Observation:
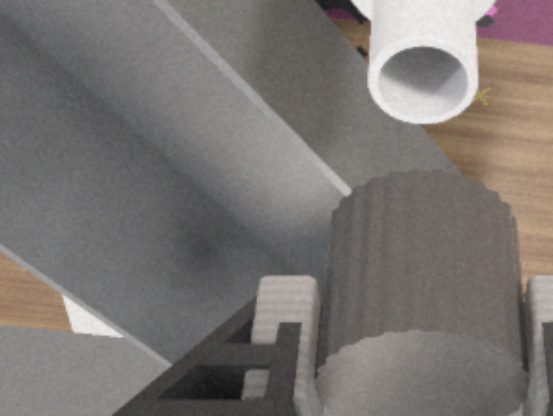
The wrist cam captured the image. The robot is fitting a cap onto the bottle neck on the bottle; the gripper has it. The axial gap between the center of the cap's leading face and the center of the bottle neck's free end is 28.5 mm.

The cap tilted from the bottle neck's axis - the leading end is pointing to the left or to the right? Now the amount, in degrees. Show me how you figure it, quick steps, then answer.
Leading end at (423, 236)
20 mm back along its center line: (422, 378)
If it were straight, that would be at (422, 379)
The difference has a component of 0.2 px to the left
At about 9.34 px/mm, that's 0.2 / 9.34 = 0.0 mm
Its back end leans asin(0.0 / 20) = 0° that way
So: 0°

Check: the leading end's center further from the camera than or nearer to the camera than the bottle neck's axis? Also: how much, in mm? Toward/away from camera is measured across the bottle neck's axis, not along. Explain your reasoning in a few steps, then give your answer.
Leading end at (423, 236), bottle neck at (423, 83)
Gap along the axis ≈ 28.5 mm
Pushed straight on, it lands at (423, 81)
Its miss has a component of 1.9 px nearer to the camera
Scale that way ≈ 5.62 px/mm
Offset = 1.9 / 5.62 = 0.3 mm
So: Nearer, 0.3 mm

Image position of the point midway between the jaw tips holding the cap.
(422, 313)

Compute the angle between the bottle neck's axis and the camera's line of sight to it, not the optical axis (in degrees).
40°

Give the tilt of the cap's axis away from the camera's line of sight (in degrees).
49°

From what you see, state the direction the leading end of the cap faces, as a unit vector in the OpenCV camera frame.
[0.00, -0.81, 0.59]

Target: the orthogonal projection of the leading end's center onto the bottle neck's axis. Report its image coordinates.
(422, 238)
